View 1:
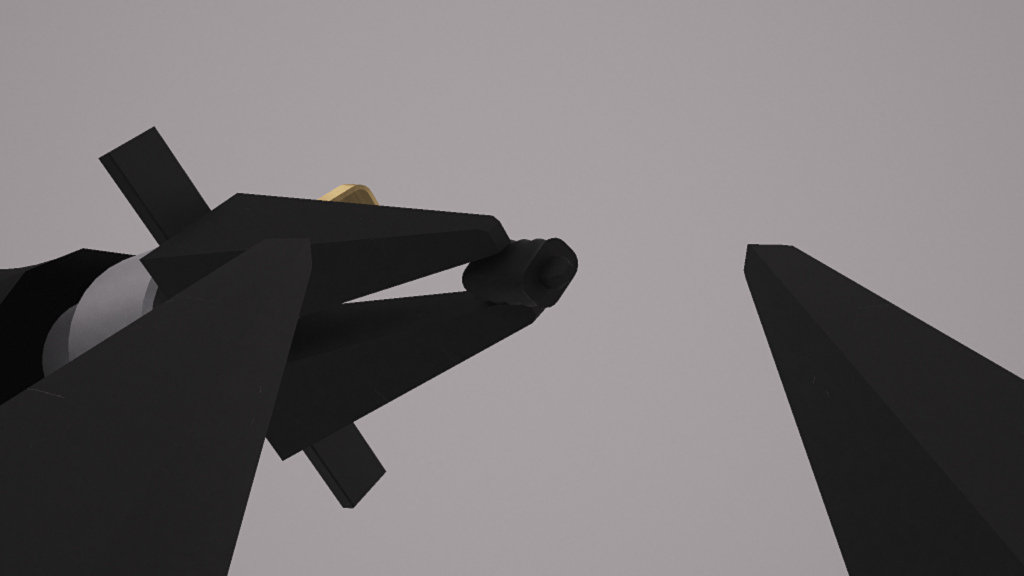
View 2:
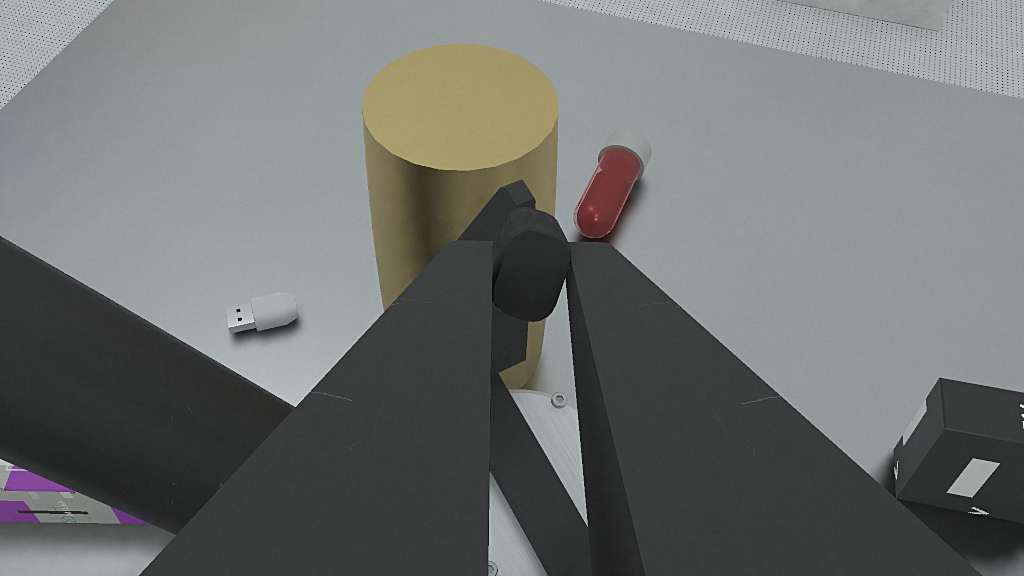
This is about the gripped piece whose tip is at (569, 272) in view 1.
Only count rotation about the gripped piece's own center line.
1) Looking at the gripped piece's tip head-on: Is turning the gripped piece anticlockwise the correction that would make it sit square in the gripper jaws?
no
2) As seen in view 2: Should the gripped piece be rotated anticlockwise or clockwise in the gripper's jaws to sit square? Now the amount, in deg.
17° anticlockwise
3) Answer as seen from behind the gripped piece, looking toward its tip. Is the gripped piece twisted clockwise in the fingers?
yes
